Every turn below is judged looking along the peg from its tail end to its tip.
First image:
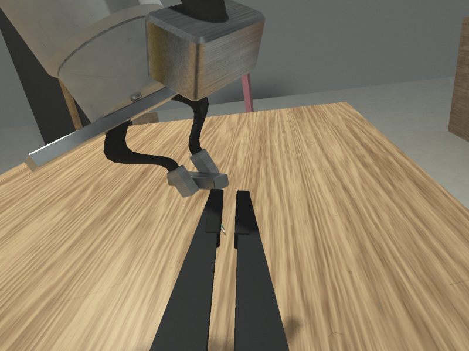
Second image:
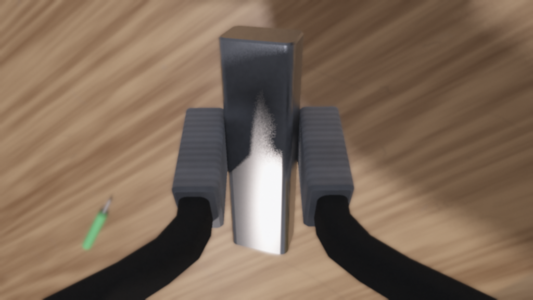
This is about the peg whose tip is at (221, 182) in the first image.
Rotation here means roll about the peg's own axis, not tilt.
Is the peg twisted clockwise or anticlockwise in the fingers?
anticlockwise
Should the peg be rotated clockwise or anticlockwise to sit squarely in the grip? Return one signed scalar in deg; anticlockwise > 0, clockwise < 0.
-17
